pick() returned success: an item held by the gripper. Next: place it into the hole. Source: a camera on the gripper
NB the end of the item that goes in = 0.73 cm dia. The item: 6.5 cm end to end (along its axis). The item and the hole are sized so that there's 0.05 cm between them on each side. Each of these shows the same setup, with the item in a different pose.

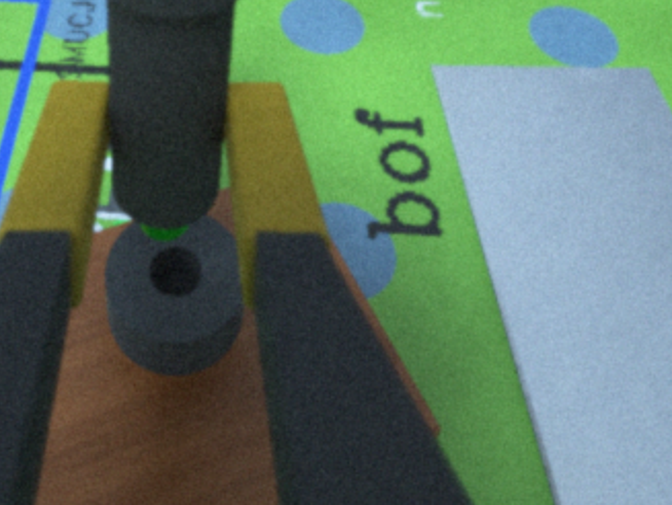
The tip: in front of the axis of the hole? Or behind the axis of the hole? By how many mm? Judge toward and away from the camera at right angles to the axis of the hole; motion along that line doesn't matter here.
Behind, 0.8 mm
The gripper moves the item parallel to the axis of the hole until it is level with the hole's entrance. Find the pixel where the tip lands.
(164,266)

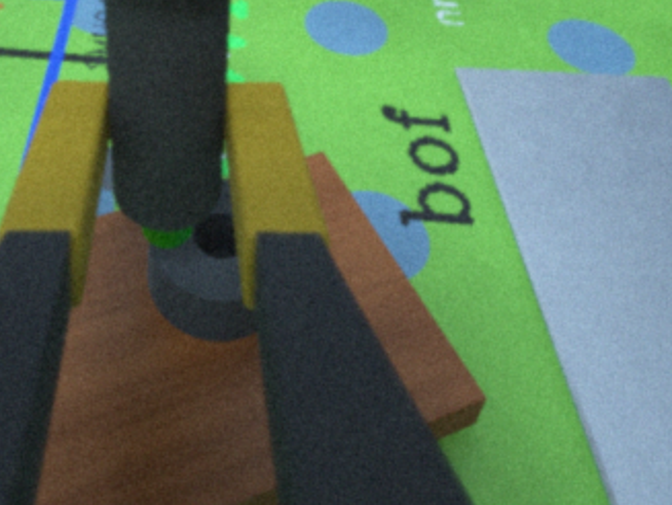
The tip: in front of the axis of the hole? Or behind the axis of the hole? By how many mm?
In front, 5.5 mm
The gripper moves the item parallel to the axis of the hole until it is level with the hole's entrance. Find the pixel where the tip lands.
(164,260)

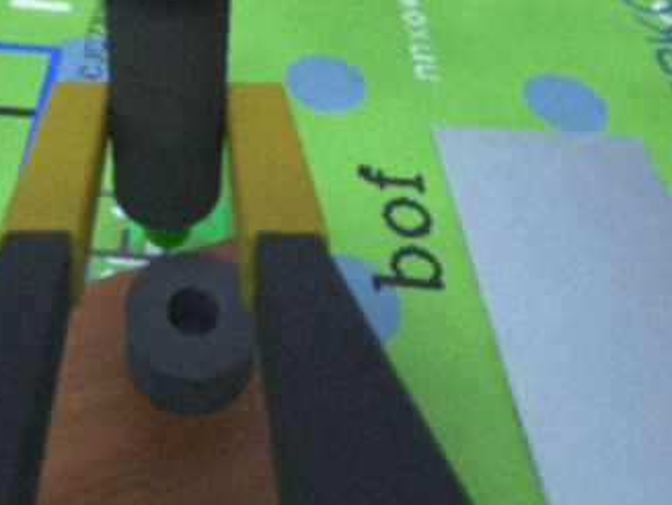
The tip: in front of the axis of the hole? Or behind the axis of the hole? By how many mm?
In front, 1.2 mm
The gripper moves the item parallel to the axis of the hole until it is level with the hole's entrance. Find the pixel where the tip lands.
(160,314)
